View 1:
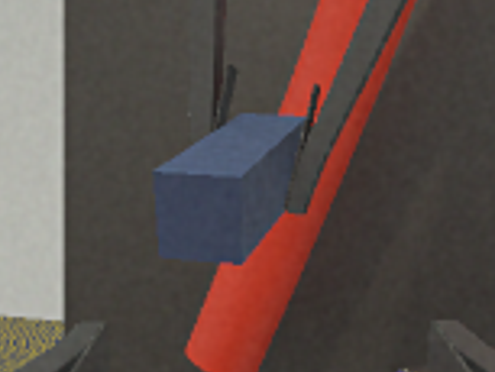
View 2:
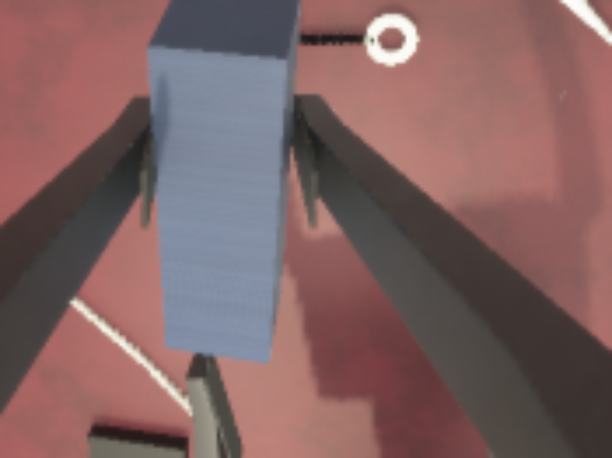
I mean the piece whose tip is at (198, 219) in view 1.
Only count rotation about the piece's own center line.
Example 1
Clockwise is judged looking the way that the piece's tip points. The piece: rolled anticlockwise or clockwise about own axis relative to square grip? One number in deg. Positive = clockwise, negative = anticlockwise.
10.5

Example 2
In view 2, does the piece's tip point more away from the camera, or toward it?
away

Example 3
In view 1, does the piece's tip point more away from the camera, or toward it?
toward
